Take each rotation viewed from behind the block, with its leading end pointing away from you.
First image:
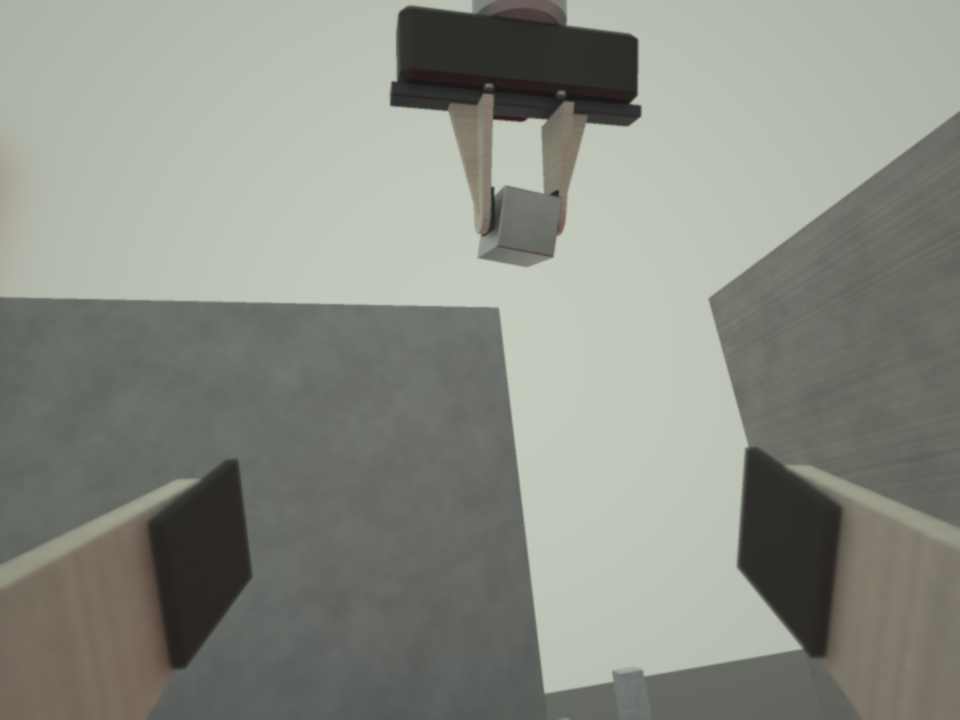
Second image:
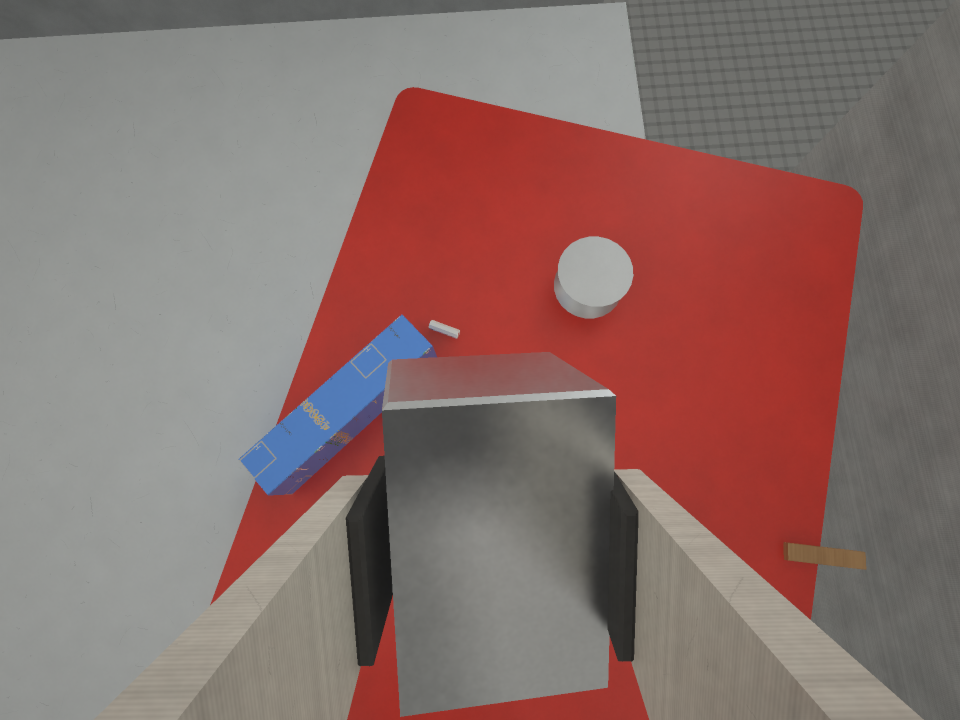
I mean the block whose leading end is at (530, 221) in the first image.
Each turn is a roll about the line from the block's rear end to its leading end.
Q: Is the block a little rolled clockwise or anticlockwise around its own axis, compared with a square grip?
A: anticlockwise
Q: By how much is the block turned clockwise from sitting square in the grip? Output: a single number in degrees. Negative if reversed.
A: -9
